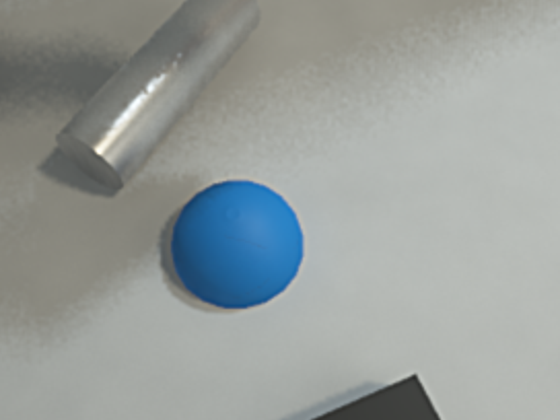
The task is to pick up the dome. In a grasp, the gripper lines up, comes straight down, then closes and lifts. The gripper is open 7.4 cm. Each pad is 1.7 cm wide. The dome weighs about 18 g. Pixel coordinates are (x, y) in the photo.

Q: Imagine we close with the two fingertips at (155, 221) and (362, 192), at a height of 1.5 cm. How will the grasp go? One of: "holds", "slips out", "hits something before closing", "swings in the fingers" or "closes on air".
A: slips out
